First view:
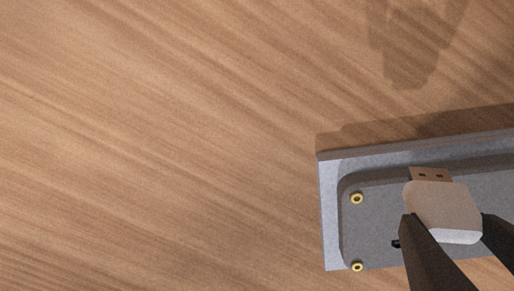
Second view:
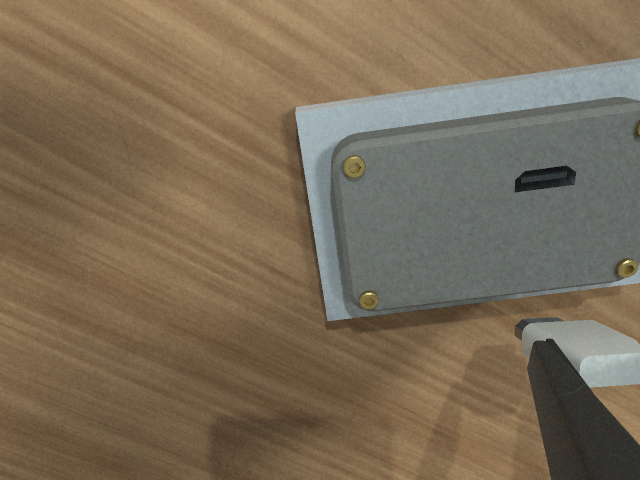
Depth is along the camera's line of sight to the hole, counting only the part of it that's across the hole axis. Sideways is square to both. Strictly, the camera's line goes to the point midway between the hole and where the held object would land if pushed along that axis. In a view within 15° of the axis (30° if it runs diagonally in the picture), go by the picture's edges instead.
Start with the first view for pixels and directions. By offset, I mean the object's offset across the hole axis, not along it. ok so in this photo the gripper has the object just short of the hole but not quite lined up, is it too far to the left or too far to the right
too far to the right
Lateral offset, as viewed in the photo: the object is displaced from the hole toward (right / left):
Right
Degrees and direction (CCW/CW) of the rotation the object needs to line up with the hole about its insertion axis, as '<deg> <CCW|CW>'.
8 CCW
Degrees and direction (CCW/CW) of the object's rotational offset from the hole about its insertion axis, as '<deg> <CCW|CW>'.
8 CW
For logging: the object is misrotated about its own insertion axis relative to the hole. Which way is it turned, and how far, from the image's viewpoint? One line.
clockwise 8 degrees
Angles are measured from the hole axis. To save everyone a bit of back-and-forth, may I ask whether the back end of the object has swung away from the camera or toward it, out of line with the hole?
Away
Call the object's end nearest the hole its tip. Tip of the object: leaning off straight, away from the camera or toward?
Toward
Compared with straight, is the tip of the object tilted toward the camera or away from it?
The tip is tilted 8° toward the camera.
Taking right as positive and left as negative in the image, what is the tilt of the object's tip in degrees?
15°
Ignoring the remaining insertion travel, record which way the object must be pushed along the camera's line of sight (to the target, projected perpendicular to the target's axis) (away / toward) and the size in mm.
Away, 32.6 mm
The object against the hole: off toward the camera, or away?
toward the camera
